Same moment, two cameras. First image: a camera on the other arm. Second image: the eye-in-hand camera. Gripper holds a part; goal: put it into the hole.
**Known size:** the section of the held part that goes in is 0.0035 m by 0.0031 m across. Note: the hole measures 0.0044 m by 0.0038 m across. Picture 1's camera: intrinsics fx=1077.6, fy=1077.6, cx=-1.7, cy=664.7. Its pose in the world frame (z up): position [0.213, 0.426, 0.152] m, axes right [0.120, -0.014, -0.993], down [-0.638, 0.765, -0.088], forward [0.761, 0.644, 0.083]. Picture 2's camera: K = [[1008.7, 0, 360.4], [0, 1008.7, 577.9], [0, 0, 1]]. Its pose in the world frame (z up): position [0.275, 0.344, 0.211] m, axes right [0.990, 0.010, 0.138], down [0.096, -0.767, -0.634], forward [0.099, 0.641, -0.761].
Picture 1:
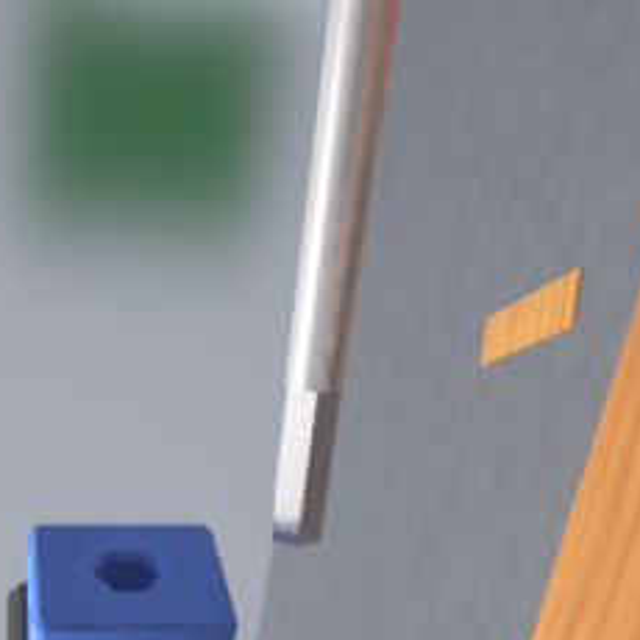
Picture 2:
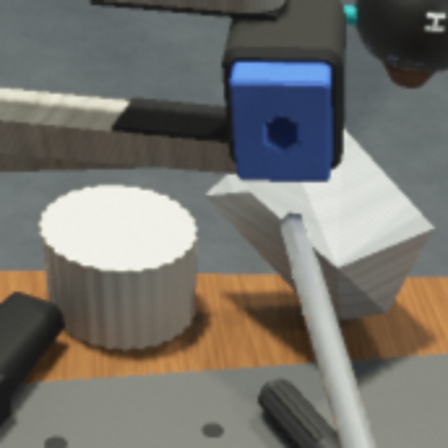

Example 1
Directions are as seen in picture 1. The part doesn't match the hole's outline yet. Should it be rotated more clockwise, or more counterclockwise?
It should be rotated more clockwise.

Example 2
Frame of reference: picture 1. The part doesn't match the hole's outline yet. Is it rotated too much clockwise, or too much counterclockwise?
It's rotated too much counterclockwise.

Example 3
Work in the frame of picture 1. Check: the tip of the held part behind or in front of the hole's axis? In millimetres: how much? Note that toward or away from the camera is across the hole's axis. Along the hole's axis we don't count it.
3.5 mm behind

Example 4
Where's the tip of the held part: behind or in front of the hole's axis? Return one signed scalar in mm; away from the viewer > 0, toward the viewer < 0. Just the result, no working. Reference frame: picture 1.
3.5

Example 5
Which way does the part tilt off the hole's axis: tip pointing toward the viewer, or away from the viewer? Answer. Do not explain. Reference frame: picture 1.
toward

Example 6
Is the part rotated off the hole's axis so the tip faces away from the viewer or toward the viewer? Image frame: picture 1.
toward

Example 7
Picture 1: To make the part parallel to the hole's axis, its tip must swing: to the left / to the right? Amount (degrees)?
3.0 degrees left

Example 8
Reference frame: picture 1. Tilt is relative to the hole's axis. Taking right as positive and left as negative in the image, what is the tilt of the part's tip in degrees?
3.0°
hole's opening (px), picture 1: [128, 570]
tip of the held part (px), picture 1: [294, 538]
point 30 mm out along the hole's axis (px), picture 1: [176, 57]
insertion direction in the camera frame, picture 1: [0.00, 0.77, 0.64]
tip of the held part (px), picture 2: [292, 223]
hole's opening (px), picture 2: [281, 134]
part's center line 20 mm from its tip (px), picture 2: [318, 310]
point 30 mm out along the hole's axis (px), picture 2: [264, 269]
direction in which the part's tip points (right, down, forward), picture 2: [-0.20, -0.74, 0.64]
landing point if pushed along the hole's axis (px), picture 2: [292, 215]
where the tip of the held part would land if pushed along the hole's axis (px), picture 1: [290, 561]

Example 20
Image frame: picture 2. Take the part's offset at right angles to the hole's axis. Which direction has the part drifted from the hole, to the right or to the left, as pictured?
It has drifted to the right.

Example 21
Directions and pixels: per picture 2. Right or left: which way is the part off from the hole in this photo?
It's off to the right.
